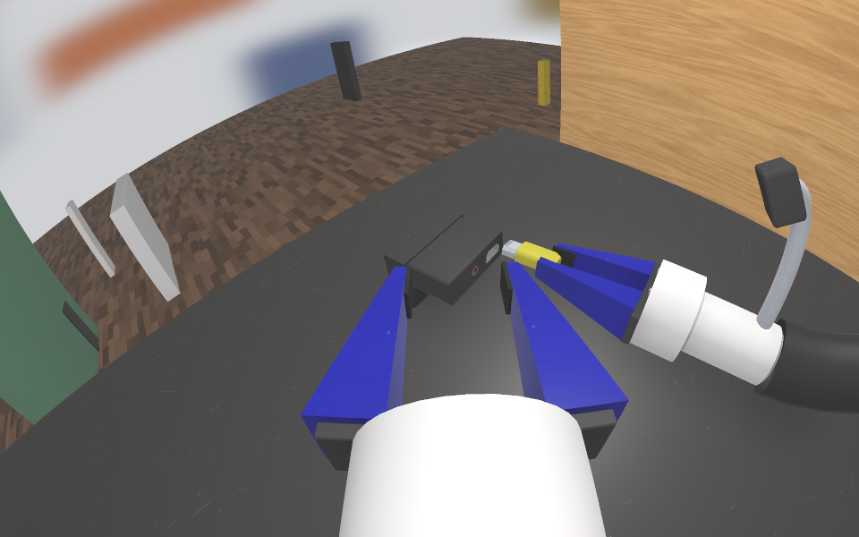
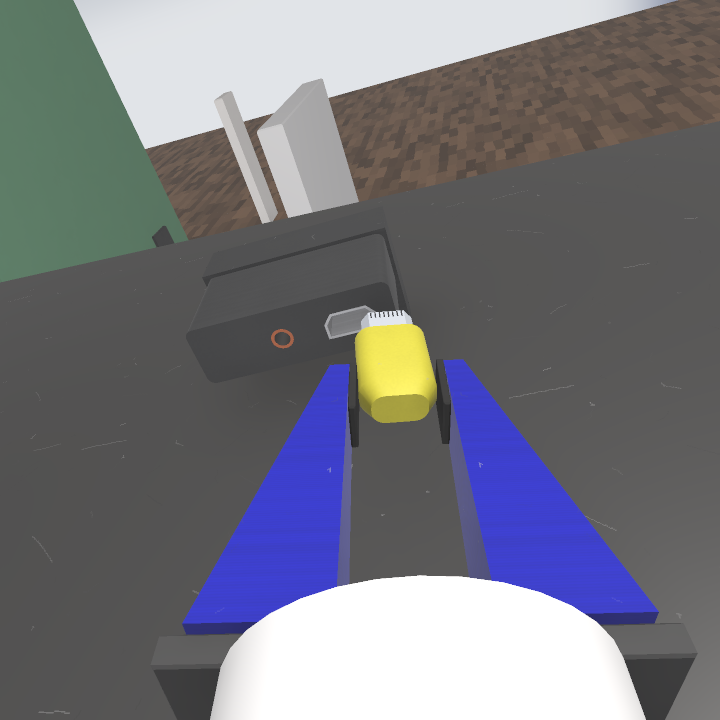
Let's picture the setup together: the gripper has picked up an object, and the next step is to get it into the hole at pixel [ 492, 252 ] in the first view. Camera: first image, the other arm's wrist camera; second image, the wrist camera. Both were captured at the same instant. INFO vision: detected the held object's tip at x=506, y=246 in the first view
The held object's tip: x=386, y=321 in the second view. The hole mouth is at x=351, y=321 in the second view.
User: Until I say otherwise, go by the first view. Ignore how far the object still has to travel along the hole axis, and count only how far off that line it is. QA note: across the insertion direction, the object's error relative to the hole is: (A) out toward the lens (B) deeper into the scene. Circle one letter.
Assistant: B

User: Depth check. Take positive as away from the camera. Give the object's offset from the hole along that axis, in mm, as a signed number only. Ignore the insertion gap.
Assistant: +8.9

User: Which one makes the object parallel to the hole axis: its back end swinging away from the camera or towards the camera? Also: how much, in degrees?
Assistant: Towards, 2 degrees

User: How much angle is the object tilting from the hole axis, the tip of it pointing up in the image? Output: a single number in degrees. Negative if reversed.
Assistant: -1

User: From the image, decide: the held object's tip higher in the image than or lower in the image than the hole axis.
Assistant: Higher

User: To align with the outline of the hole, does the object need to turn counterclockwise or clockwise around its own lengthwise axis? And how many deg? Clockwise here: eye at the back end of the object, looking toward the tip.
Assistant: Counterclockwise, 13 degrees

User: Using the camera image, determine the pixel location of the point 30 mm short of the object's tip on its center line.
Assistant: x=537, y=257

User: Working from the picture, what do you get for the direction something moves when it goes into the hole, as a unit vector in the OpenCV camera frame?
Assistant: [-0.77, -0.35, 0.54]

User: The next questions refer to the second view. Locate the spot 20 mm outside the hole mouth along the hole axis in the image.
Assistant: x=351, y=351

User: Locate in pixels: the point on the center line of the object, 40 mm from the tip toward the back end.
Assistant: x=397, y=389

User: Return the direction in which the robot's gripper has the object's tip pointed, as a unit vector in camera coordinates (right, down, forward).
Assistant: [-0.05, -0.57, 0.82]

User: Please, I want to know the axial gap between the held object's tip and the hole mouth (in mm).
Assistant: 6.4 mm

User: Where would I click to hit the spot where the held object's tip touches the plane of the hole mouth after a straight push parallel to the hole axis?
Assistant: x=385, y=312

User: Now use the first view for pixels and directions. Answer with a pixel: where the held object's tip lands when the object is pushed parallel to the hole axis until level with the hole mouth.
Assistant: x=500, y=243
